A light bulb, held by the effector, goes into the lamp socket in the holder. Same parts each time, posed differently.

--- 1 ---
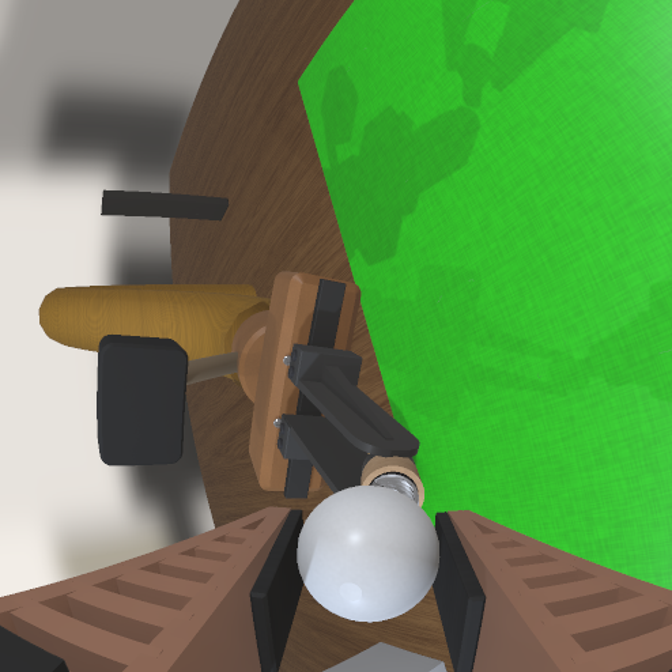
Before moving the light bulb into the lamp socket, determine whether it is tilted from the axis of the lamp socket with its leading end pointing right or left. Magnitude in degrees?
right, 12°
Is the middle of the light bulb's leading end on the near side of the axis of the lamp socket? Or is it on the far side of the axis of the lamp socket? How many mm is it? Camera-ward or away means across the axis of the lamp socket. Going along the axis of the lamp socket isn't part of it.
near side, 4 mm
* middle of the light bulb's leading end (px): [393, 497]
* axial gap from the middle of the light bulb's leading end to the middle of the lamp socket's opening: 11 mm

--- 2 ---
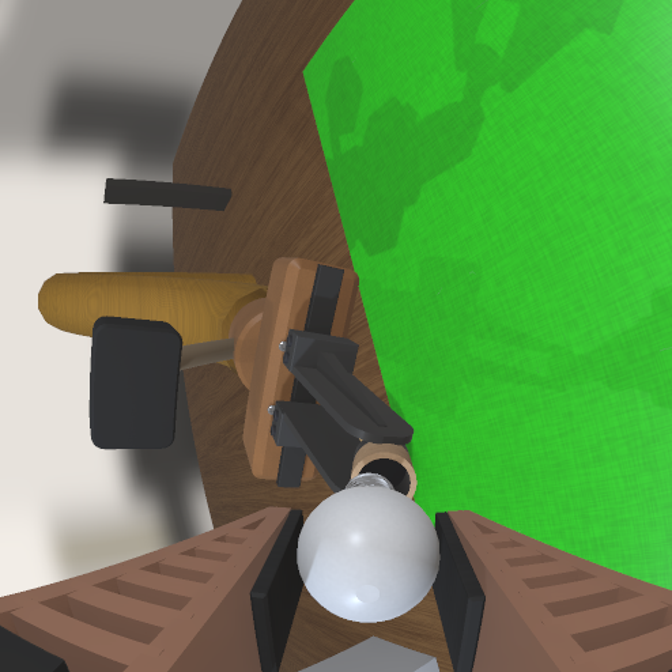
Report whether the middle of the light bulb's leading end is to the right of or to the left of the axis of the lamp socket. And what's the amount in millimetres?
left, 4 mm
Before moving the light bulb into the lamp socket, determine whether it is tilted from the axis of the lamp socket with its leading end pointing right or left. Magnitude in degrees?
0°
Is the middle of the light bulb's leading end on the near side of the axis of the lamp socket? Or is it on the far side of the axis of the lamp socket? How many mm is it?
0 mm
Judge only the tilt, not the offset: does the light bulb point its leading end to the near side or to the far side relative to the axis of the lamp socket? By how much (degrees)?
0°
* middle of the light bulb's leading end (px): [369, 496]
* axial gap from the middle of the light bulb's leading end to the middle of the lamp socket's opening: 8 mm
